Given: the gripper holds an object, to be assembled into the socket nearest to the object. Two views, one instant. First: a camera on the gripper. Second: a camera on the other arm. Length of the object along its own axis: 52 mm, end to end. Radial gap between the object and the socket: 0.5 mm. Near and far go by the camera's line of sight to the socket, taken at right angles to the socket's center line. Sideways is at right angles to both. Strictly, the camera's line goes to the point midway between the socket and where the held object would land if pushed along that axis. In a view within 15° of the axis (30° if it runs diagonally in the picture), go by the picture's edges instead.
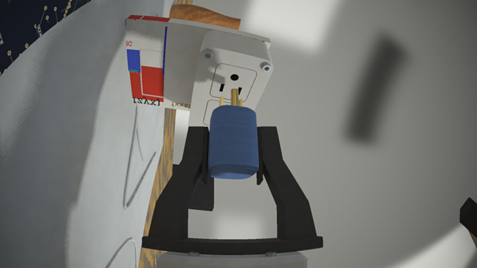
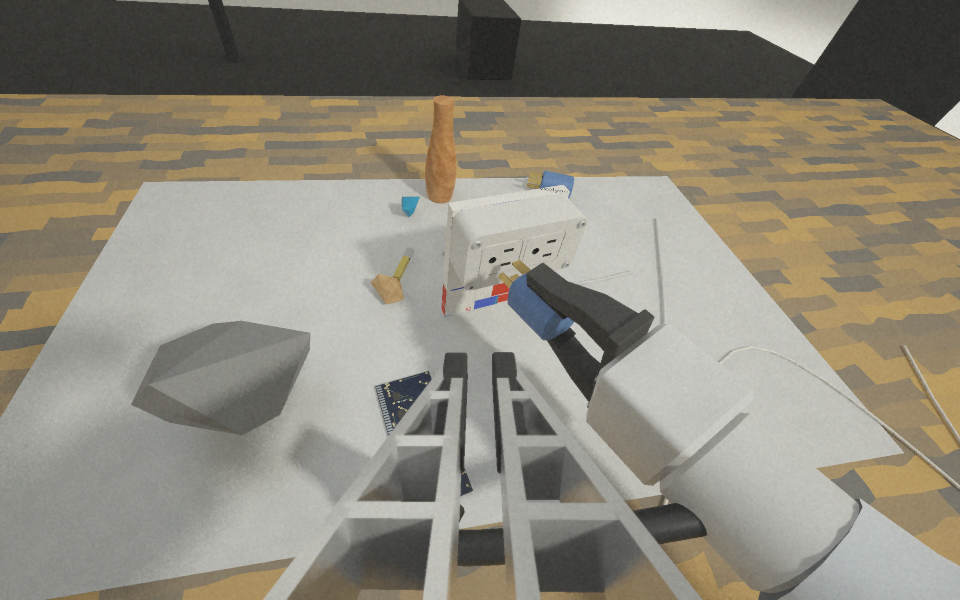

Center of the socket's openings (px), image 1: (232, 84)
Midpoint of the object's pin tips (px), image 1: (232, 95)
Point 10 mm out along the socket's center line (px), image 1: (232, 93)
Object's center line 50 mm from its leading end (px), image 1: (232, 171)
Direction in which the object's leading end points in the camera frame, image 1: [0.00, -0.91, 0.41]
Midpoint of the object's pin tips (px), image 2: (507, 271)
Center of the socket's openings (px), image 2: (500, 258)
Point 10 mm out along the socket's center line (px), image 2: (506, 268)
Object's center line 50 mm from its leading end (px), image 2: (560, 321)
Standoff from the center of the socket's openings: 12.6 mm
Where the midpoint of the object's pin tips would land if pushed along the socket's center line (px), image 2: (499, 258)
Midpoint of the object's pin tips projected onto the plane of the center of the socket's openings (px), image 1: (232, 83)

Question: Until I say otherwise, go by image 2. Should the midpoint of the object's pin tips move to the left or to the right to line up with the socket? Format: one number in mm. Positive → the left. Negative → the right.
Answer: -0.4
